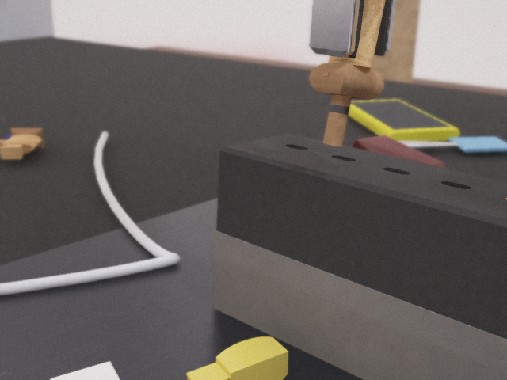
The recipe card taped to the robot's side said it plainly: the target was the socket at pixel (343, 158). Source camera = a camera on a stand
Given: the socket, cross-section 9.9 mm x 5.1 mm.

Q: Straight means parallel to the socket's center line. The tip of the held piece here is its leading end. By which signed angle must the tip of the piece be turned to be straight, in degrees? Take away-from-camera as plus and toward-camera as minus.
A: +11°
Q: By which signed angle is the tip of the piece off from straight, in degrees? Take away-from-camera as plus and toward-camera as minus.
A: -11°
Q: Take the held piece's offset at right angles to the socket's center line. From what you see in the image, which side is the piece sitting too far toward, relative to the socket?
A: The left
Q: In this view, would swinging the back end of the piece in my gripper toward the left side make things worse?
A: No
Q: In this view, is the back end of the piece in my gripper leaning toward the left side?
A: No
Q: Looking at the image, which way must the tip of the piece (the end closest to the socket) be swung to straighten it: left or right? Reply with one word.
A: right
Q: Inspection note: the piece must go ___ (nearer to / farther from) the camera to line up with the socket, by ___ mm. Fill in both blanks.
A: Farther from, 24.7 mm
